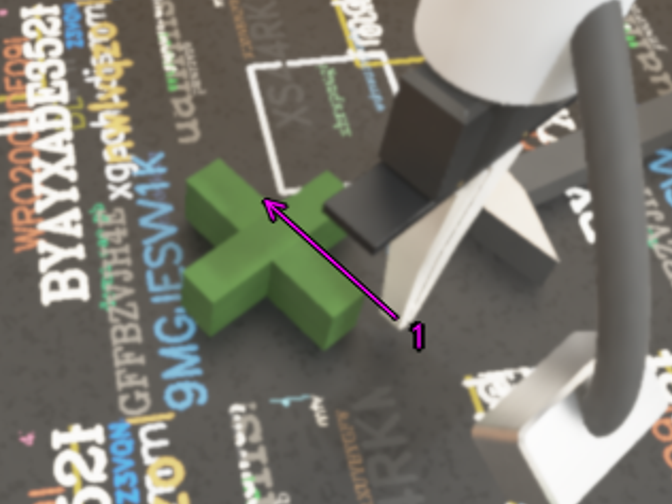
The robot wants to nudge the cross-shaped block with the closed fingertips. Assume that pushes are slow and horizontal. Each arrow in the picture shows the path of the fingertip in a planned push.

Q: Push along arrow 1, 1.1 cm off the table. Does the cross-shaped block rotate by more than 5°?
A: Yes.
